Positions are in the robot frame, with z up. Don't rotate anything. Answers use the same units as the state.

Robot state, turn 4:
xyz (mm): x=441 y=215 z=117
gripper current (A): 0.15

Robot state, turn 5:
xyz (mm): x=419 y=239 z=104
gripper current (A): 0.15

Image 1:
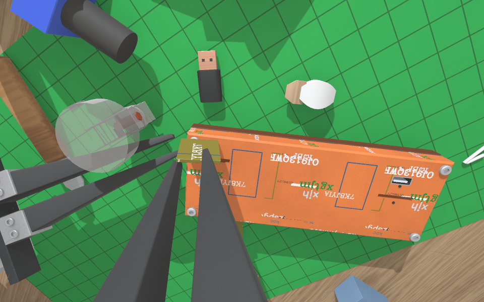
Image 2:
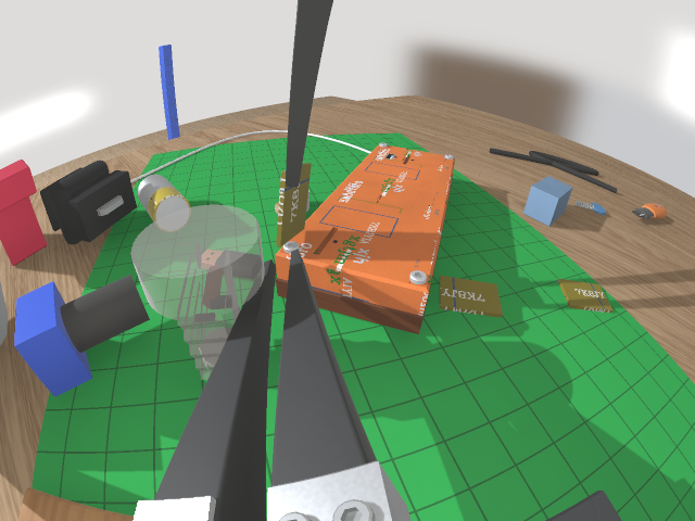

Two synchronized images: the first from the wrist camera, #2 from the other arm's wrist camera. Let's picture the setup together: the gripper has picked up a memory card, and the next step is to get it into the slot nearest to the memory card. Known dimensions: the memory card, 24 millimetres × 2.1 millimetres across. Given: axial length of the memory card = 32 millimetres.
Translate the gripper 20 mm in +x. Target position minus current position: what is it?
x=20 y=0 z=0
